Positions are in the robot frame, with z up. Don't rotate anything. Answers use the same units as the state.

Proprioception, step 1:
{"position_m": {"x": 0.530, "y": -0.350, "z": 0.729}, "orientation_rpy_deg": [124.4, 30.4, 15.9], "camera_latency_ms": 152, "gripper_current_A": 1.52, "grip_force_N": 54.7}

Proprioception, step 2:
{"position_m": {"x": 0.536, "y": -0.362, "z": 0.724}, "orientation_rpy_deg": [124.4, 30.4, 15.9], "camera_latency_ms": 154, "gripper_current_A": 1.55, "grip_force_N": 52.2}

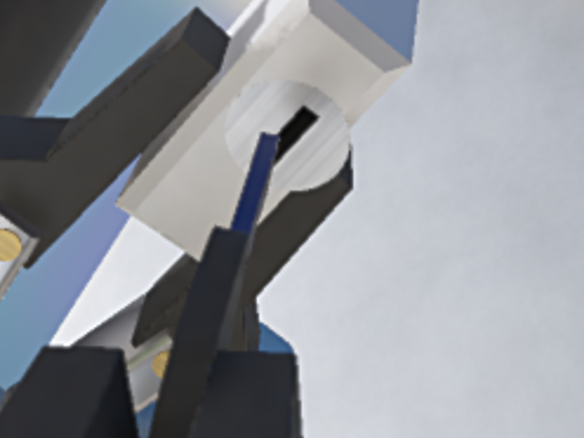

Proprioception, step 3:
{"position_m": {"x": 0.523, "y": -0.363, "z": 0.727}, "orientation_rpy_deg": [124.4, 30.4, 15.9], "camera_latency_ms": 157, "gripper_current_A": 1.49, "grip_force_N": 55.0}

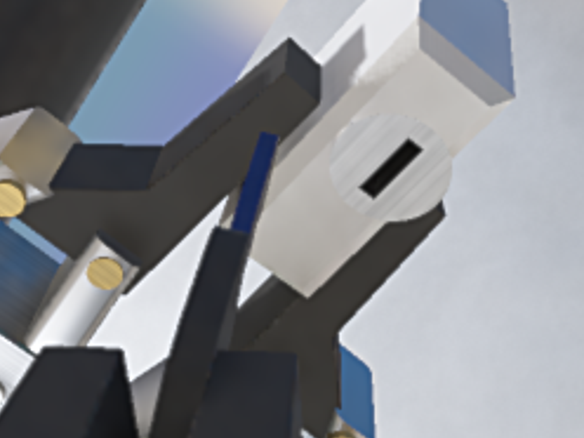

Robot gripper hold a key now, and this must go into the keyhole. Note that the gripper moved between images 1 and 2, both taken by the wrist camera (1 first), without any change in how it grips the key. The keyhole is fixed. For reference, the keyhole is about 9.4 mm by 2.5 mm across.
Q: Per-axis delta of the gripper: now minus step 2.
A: {"x": -0.013, "y": -0.001, "z": 0.003}
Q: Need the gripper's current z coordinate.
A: 0.727 m
